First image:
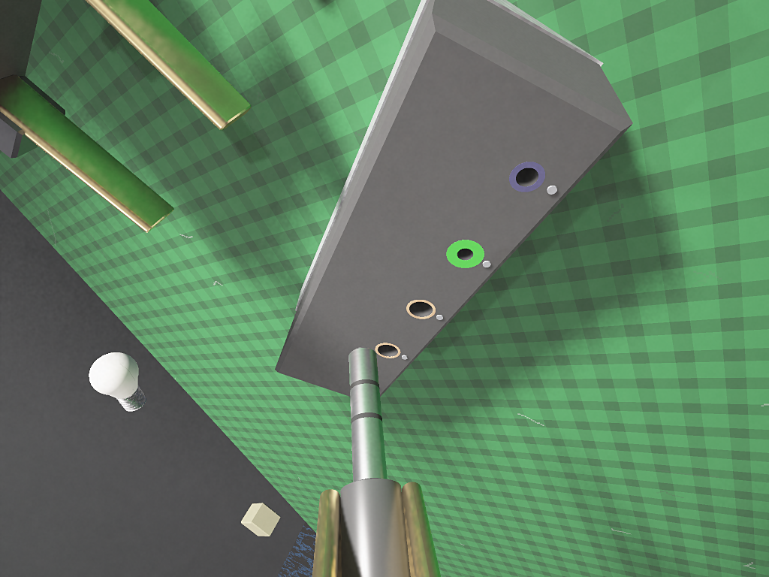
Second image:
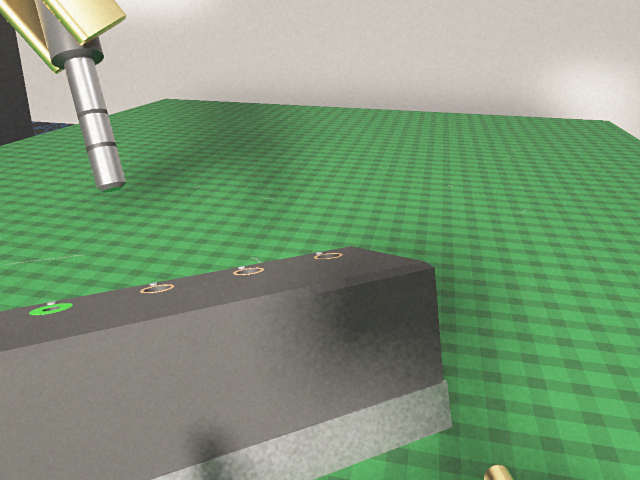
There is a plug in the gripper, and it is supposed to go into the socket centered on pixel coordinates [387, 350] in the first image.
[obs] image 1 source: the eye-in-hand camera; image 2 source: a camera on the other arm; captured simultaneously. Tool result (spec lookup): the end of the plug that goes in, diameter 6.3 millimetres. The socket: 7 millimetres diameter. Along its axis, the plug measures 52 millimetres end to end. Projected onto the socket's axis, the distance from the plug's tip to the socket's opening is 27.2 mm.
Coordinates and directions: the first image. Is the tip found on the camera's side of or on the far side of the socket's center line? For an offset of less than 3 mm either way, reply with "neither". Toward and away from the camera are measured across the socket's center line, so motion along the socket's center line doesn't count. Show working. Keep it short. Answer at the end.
The first image: tip at [362, 352], socket at [387, 350]
The second image: tip at [112, 189], socket at [248, 271]
Let g be the gap along the axis, d the offset away from the first image's camera, and s the offset to the right in the first image
s ≈ -6.7 mm
In the first image it looks 1.3 mm out along the axis: 0.82 g + 0.57 d + 0.02 s = 1.3
In the second image it looks -27.3 mm across the axis (right is positive): 0.84 d - 0.55 s = -27.3
Solving: g = 27.4 mm, d = -36.9 mm
So: Camera's side
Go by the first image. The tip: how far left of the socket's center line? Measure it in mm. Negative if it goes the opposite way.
6.7
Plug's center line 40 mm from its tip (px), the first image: [374, 553]
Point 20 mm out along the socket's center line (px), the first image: [379, 404]
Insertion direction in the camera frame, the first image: [0.14, -0.72, 0.68]
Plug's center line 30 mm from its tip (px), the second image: [78, 59]
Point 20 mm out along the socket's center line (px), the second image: [239, 200]
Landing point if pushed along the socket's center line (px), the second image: [131, 308]
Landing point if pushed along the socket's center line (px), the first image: [379, 270]
